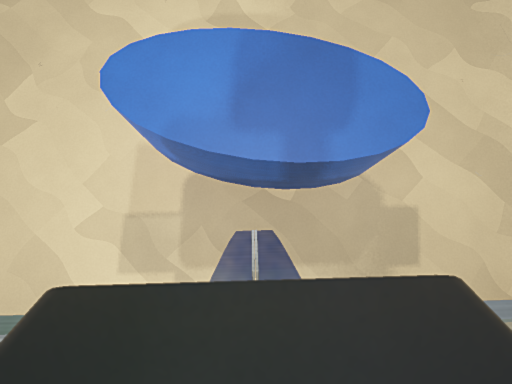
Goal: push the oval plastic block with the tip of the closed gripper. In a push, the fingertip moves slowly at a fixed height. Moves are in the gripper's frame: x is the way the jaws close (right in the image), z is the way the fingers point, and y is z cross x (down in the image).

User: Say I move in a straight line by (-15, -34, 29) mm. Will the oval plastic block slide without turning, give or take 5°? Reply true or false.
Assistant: false

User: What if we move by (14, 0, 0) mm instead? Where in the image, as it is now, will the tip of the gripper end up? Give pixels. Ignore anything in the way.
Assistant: (286, 234)

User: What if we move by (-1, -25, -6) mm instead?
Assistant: (249, 190)

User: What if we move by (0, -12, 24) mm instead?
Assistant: (253, 186)

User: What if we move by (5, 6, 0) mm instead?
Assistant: (266, 246)

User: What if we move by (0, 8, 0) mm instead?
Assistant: (254, 250)
